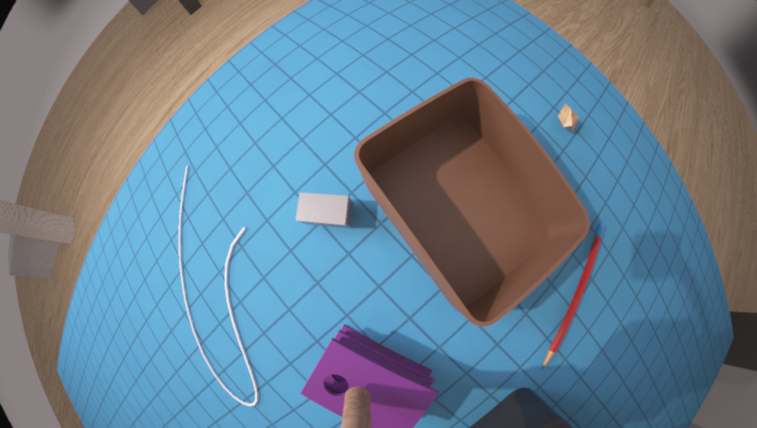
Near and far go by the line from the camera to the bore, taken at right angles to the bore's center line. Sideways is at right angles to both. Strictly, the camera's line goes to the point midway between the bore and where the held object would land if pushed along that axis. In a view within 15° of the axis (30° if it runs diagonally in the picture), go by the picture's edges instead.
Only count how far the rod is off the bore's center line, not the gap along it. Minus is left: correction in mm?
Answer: -13 mm
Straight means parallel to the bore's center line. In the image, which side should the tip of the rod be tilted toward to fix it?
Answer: Right
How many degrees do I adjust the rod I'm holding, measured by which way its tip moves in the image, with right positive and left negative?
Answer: 8°
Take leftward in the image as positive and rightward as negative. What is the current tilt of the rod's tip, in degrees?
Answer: 8°
